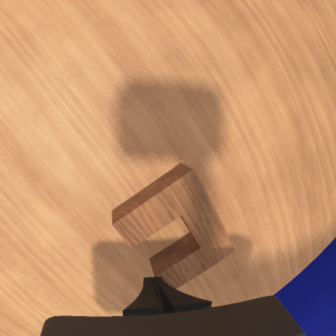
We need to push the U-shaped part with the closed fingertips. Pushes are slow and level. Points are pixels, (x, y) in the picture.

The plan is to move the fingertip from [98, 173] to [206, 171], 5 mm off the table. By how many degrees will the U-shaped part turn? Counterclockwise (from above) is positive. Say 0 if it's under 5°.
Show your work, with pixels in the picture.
In the picture, it goes mostly right.
The center of mass is at [180, 228]. Projected to the push's height, it's at [177, 224].
The push's line passes above the center of mass.
Pushing right, above the center of mass, turns it clockwise.
Answer: -28
